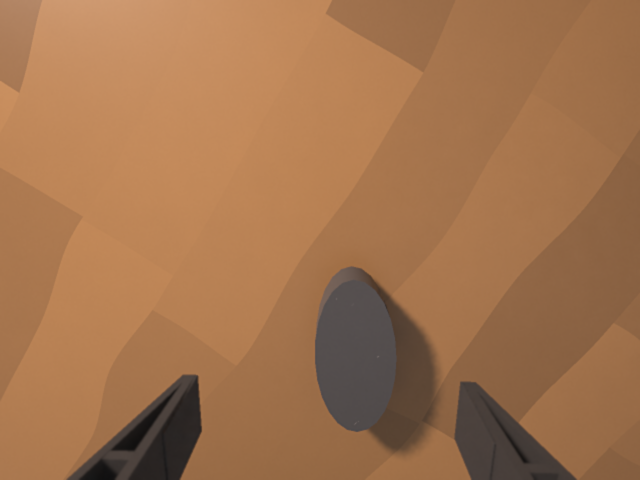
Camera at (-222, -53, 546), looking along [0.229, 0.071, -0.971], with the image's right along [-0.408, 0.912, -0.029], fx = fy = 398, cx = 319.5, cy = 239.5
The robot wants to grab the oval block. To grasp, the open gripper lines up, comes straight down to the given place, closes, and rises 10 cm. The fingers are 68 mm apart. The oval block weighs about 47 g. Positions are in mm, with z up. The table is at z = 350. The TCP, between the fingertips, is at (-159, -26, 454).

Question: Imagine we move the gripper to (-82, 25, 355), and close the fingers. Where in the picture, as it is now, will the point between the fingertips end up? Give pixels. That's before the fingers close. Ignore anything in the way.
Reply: (355, 436)

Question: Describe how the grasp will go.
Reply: The fingers miss it, and close on air.

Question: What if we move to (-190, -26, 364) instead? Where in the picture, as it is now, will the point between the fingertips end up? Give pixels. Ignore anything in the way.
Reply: (356, 231)

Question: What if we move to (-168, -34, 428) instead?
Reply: (318, 324)
